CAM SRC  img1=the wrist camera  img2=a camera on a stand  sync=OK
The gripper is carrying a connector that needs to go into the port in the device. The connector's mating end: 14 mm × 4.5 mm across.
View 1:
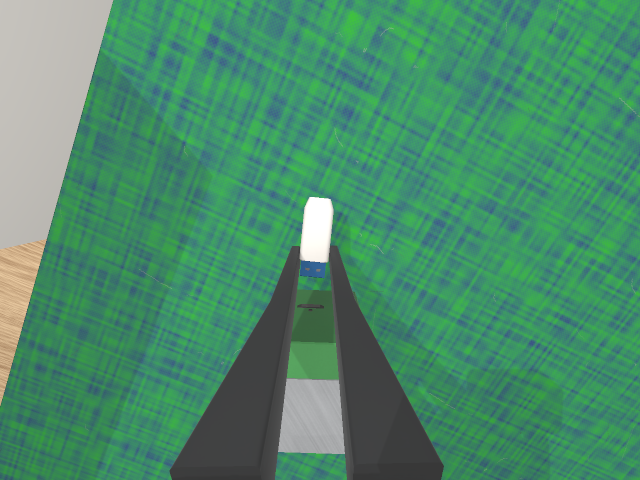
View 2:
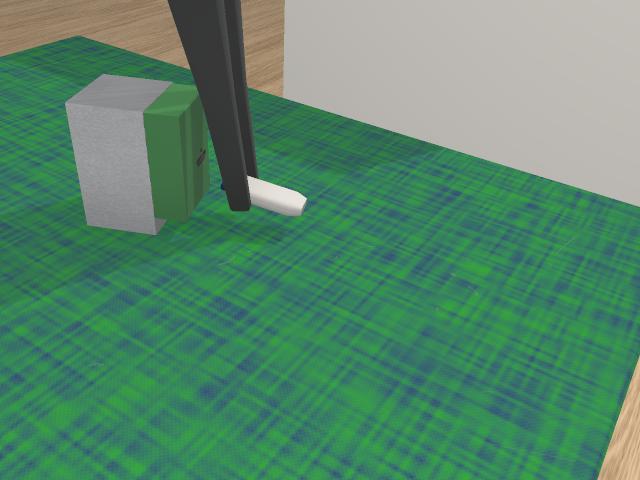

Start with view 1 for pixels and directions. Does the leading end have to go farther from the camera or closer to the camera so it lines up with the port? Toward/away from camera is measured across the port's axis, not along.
Closer

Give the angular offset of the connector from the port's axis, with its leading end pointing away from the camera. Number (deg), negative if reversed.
-10

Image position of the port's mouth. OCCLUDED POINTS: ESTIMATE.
(310, 306)

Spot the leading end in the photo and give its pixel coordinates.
(312, 276)

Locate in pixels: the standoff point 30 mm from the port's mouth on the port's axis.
(312, 251)

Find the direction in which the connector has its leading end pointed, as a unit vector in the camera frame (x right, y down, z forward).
[-0.10, 0.99, 0.04]

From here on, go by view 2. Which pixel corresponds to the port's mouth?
(201, 158)

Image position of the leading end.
(225, 181)

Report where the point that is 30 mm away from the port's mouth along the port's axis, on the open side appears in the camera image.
(256, 165)

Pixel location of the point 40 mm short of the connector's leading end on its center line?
(295, 204)

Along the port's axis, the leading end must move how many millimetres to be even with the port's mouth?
12.5 mm

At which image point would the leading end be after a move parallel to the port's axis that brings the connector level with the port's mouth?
(202, 178)

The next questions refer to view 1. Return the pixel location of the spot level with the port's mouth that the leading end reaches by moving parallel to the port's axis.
(311, 297)

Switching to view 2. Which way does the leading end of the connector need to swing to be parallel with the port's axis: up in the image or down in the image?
Down

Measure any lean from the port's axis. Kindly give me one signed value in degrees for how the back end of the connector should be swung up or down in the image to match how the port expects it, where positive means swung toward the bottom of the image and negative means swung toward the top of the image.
-10°

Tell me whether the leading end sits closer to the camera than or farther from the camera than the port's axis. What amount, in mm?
Farther, 5.9 mm

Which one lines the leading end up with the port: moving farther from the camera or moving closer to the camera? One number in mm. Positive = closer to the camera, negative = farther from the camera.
5.9
